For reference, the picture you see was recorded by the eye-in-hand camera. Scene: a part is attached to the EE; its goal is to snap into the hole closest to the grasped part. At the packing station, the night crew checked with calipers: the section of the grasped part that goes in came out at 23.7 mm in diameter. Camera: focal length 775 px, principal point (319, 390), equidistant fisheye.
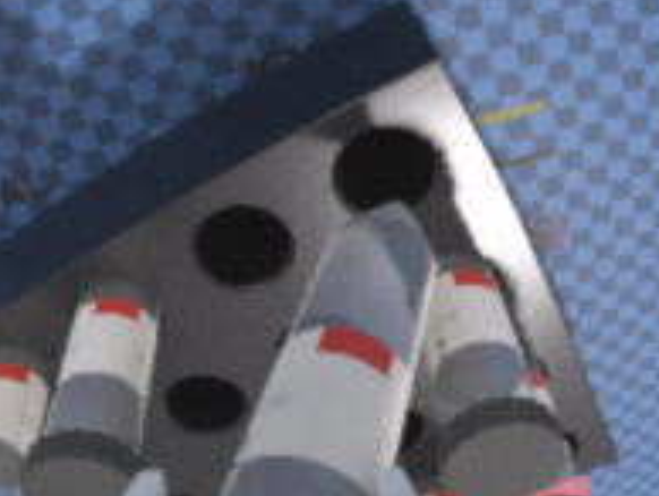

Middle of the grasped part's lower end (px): (396, 212)
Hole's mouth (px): (387, 176)
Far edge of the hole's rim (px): (397, 217)
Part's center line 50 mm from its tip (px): (352, 350)
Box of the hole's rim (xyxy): [336, 130, 437, 218]
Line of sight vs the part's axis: 32°
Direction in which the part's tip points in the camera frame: [0.24, -0.68, 0.70]
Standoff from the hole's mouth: 1.8 cm
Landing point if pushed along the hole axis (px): (386, 175)

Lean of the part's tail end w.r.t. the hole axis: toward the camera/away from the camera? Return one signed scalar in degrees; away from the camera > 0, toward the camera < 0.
-5

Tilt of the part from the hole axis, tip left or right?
Right

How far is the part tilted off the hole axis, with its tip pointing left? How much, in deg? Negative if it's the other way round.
-16
